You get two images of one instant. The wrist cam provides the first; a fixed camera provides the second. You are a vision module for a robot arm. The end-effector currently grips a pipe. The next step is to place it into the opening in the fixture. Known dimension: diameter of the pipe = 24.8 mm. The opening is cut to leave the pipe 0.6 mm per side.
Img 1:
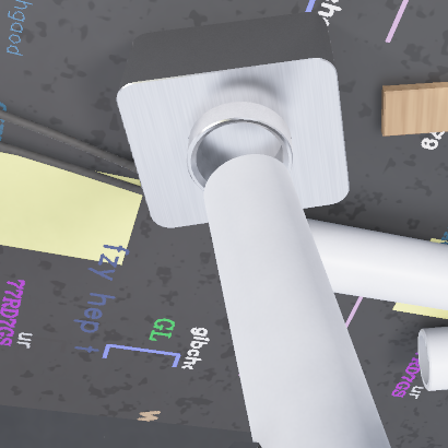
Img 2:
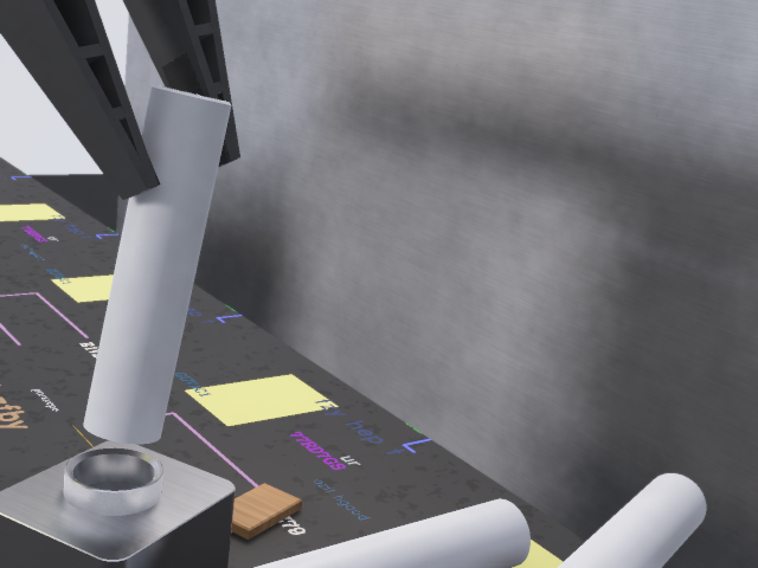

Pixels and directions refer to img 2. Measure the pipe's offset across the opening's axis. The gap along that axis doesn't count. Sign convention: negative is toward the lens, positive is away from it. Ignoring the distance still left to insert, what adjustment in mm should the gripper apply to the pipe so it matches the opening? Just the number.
-1.6
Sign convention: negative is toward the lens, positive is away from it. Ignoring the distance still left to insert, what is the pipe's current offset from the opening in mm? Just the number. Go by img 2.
1.6
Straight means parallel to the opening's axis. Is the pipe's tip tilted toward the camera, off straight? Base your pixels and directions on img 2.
Yes.
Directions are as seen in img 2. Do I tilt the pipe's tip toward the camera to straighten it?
No.
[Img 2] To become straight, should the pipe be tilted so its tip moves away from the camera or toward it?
It should be tilted so its tip moves away from the camera.
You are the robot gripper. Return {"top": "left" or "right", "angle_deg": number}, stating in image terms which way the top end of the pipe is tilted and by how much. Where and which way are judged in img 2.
{"top": "right", "angle_deg": 8}
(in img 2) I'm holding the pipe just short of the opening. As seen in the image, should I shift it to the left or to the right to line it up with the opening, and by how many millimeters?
To the left, 1.7 mm
